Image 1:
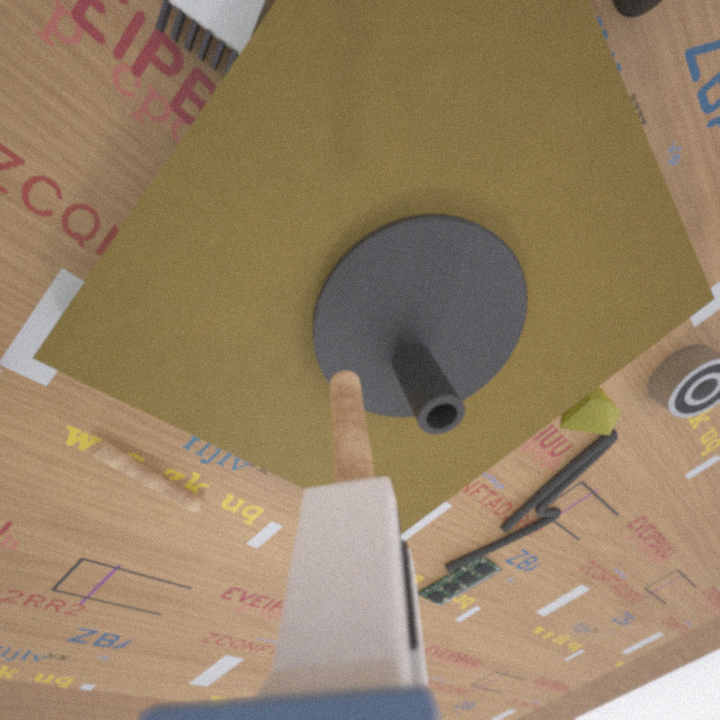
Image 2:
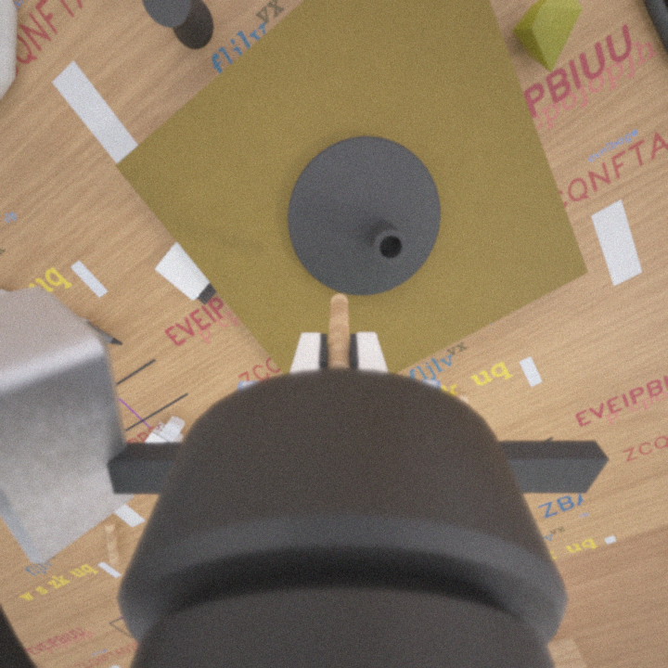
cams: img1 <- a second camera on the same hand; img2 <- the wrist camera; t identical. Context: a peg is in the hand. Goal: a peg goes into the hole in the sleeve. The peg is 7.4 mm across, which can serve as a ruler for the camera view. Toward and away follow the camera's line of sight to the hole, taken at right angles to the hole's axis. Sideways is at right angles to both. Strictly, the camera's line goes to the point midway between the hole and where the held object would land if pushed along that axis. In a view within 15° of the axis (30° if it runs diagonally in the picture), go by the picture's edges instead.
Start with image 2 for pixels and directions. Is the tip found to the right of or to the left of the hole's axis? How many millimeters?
26.9 mm left
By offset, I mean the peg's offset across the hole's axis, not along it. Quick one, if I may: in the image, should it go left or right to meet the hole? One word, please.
right
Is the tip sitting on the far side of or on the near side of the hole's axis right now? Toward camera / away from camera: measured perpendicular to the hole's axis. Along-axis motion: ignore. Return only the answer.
Far side
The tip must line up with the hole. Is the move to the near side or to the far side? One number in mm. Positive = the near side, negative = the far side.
17.6
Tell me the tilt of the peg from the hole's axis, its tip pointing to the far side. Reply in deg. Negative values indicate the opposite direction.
-5
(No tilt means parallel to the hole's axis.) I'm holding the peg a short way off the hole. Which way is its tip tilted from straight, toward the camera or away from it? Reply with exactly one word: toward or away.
toward
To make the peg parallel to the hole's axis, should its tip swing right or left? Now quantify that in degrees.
1° left
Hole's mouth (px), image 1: [442, 416]
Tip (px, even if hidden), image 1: [344, 381]
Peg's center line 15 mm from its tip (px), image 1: [349, 421]
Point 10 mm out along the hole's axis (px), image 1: [455, 440]
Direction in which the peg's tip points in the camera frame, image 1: [-0.09, -0.54, 0.84]
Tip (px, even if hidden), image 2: [339, 301]
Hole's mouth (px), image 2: [390, 247]
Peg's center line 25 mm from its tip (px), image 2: [339, 327]
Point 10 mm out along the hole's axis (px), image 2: [394, 252]
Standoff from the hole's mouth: 0.4 mm
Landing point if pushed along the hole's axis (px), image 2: [339, 300]
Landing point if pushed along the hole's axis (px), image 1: [344, 380]
